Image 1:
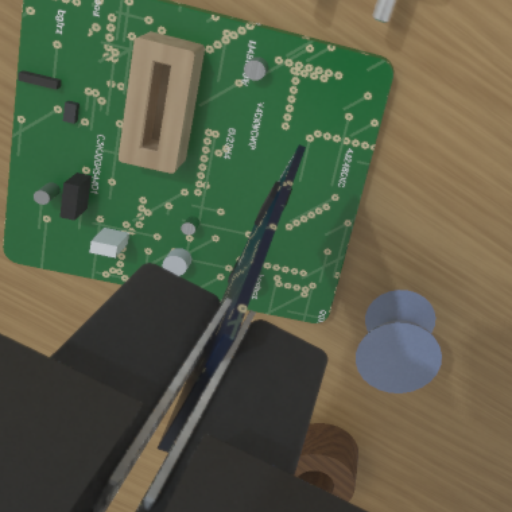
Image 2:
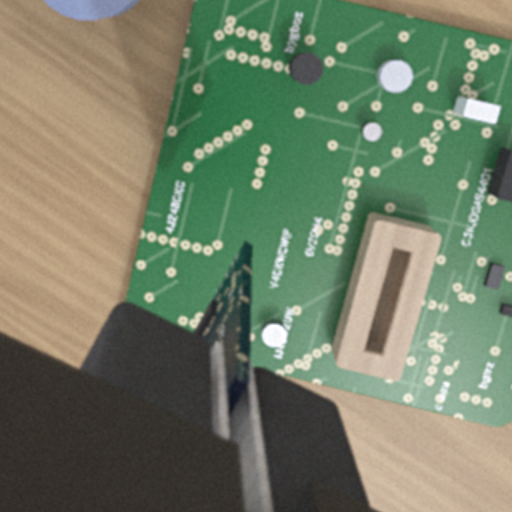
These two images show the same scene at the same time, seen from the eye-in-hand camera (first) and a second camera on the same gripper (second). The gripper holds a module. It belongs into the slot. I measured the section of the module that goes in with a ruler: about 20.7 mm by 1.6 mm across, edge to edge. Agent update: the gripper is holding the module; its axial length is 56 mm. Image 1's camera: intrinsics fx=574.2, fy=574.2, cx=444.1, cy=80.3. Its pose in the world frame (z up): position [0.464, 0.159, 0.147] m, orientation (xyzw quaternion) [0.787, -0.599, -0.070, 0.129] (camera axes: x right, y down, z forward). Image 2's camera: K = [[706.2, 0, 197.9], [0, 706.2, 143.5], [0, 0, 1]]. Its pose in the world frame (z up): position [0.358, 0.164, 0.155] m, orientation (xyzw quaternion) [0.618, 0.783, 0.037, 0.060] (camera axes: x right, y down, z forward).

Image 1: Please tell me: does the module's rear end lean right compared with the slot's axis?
yes
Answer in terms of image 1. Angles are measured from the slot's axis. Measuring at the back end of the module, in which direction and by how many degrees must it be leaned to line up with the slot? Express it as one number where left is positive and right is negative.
+2°
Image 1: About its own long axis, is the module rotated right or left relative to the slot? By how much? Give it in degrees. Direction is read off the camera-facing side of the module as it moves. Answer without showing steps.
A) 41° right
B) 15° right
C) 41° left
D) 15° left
B
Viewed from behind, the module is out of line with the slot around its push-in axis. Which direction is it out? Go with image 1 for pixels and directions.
Clockwise
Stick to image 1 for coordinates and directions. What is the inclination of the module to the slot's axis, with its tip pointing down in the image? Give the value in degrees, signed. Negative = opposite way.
-1
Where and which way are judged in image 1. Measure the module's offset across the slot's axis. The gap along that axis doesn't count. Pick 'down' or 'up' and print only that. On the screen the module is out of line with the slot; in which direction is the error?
down
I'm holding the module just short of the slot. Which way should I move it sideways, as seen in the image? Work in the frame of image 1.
Left.
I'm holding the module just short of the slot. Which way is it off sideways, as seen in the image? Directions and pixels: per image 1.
Right.
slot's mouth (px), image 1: (155, 108)
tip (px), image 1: (281, 183)
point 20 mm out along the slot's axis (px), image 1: (114, 139)
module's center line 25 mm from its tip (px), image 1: (253, 250)
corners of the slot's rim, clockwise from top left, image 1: (153, 62), (170, 66), (157, 151), (141, 148)
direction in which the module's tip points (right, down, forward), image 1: [-0.08, -0.31, 0.95]
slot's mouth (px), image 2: (387, 302)
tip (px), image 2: (221, 290)
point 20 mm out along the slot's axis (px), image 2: (411, 340)
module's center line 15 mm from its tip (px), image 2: (216, 320)
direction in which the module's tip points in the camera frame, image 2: [0.08, -0.11, 0.99]
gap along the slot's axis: 2.06 cm
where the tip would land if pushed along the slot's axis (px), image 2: (222, 257)
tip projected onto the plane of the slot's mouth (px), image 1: (299, 145)
